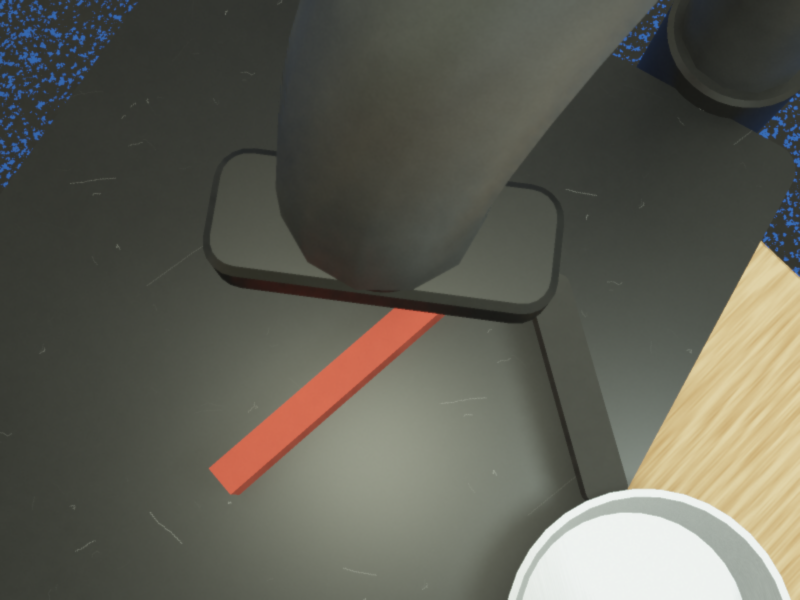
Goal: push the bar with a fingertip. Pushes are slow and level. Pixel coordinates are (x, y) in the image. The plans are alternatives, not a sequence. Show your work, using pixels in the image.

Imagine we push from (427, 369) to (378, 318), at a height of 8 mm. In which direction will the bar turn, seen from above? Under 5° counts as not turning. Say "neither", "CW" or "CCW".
Center of mass: (343, 378)
Looking along the push, its line passes 37 mm right of the center of mass.
Pushing on the right turns it counterclockwise.
Answer: CCW

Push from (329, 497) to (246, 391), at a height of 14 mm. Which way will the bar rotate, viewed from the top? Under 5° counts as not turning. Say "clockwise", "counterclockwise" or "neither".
Center of mass: (343, 378)
Looking along the push, its line passes 44 mm left of the center of mass.
Pushing on the left turns it clockwise.
Answer: clockwise

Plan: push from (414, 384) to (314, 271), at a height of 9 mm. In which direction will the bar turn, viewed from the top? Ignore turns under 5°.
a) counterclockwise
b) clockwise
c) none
Center of mass: (343, 378)
Looking along the push, its line passes 27 mm right of the center of mass.
Pushing on the right turns it counterclockwise.
Answer: a

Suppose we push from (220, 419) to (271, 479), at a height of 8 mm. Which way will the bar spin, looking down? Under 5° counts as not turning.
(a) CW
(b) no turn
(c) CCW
Center of mass: (343, 378)
Looking along the push, its line passes 63 mm right of the center of mass.
Pushing on the right turns it counterclockwise.
Answer: c
